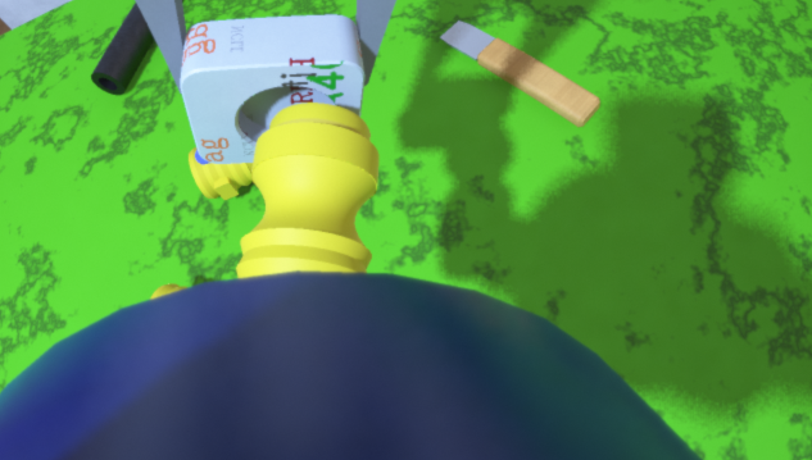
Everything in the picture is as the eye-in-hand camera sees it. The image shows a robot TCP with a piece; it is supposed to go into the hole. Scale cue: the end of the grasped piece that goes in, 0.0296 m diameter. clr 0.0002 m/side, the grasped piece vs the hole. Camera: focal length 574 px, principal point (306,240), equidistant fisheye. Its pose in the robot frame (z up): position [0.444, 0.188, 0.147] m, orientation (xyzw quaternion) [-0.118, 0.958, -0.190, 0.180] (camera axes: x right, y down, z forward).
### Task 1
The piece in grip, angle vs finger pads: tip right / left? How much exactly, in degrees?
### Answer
Right, 9 deg

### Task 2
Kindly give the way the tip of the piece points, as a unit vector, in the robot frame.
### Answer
[0.17, -0.98, 0.08]

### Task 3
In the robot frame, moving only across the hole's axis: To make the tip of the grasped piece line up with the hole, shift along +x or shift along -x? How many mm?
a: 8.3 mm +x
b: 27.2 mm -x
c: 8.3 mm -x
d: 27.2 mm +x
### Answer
a

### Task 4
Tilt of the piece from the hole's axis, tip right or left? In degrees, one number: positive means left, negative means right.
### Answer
-10

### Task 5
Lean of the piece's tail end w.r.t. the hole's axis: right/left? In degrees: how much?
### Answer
Left, 10 deg

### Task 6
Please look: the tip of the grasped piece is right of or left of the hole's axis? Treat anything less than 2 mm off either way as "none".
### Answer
Right

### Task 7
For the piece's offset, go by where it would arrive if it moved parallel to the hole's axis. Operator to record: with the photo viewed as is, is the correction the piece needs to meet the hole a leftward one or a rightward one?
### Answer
Leftward

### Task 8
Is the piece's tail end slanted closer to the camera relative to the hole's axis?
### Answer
No

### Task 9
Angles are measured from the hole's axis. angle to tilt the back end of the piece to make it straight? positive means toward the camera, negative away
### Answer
+8°

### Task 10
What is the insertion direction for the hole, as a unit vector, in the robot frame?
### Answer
[0.36, -0.93, -0.01]

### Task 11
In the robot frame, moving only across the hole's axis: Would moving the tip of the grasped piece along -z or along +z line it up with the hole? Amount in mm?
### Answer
+z, 2.6 mm

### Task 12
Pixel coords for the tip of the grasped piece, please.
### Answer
(320,128)

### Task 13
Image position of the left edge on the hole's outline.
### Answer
(238,125)

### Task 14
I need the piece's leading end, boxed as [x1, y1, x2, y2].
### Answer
[273, 102, 368, 150]

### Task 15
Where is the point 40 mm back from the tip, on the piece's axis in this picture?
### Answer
(305,258)

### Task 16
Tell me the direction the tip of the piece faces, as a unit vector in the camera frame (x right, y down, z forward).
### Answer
[0.11, -0.94, 0.32]

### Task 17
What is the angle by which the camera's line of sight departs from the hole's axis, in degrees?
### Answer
51 deg

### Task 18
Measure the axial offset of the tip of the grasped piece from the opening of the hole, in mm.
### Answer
3.2 mm

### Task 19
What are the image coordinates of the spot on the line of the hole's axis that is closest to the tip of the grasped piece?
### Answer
(288,130)

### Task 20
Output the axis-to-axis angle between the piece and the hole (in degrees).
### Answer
12 deg
